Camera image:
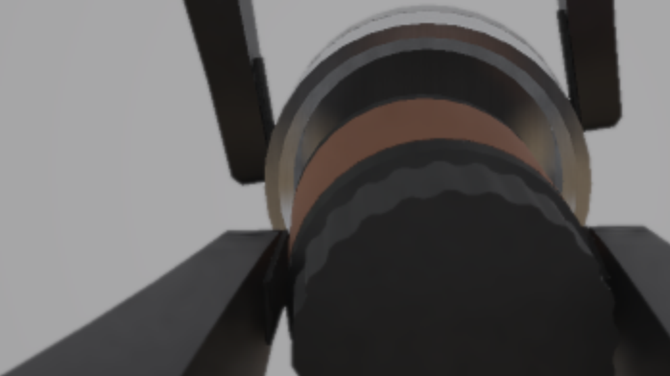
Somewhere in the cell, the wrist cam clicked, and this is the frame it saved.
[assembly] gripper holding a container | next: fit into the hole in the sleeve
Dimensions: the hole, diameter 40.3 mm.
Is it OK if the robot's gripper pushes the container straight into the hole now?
Not yet. Tilt the container's tail end 5° left, pivoting on its leading end. Then guide it straight in.
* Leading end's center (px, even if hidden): (420, 217)
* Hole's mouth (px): (428, 186)
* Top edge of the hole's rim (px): (427, 51)
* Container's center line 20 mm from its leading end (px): (432, 262)
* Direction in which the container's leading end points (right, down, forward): [-0.09, -0.24, 0.97]

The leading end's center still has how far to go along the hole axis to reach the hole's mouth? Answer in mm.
Hard to tell from nearly end-on: about 4 to 25 mm. A side view would help.
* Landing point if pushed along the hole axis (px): (420, 187)
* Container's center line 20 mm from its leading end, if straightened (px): (418, 262)
